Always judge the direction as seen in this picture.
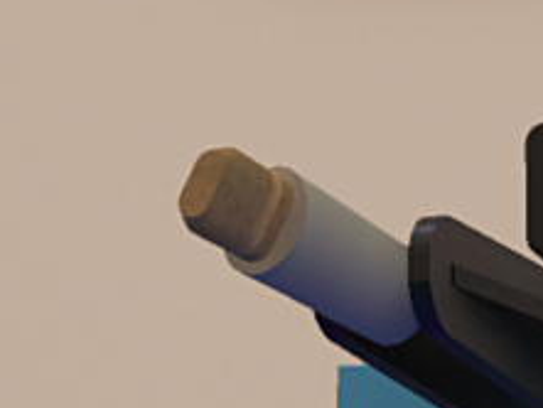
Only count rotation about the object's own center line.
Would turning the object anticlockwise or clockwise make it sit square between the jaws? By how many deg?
anticlockwise, 24°
